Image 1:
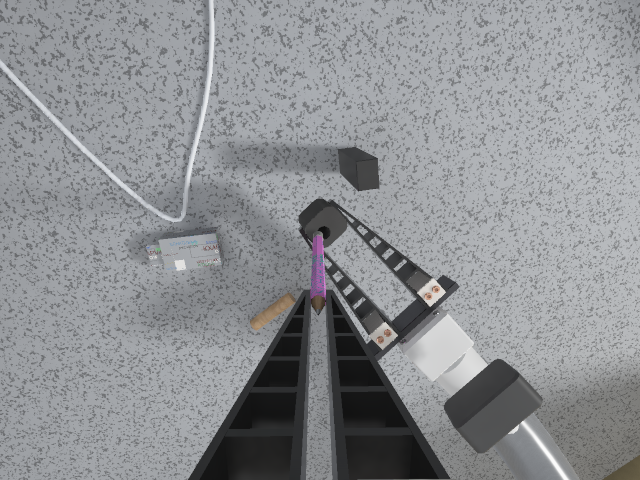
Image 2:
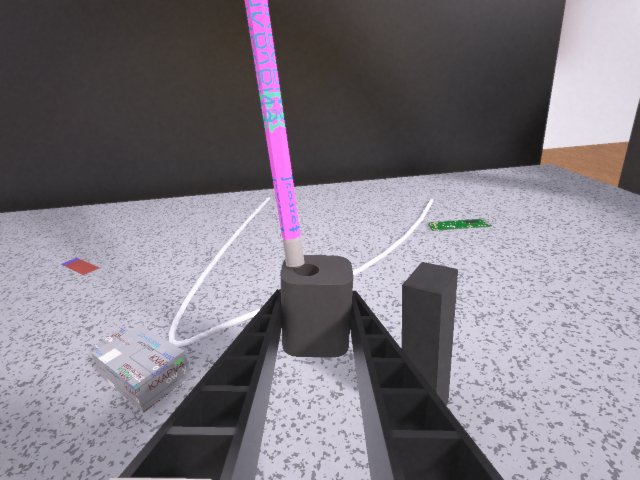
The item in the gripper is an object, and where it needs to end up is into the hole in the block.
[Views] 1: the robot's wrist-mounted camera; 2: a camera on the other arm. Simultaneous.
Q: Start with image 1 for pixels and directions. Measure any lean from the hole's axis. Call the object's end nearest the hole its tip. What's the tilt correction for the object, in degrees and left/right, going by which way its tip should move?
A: 11° left
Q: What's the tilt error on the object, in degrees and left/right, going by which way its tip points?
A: 11° right
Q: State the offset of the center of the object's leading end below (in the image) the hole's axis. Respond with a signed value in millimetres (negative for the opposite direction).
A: 1.5
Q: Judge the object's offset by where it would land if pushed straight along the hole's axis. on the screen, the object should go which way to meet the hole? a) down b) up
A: b
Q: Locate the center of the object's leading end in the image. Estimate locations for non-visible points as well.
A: (317, 235)
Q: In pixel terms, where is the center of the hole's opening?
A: (323, 232)
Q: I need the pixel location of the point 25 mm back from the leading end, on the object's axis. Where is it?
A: (318, 245)
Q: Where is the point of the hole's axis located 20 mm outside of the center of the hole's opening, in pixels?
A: (329, 240)
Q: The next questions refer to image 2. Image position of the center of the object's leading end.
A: (295, 265)
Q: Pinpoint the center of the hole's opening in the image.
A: (306, 269)
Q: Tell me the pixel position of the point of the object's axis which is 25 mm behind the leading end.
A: (286, 204)
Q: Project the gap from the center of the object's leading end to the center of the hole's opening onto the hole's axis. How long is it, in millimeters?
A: 0.7 mm
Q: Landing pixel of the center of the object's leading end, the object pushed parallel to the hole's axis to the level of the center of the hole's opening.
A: (295, 267)
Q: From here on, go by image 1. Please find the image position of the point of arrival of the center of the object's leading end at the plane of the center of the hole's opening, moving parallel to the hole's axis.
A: (317, 235)
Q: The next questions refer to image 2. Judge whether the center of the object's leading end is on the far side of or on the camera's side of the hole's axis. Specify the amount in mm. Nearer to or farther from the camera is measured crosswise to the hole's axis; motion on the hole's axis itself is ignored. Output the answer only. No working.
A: 2.0 mm to the far side
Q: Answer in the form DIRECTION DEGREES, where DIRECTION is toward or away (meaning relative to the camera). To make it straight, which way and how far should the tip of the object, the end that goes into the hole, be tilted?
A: away 8
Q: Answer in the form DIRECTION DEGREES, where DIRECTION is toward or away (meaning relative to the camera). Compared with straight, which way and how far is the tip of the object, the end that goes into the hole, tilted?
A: toward 8
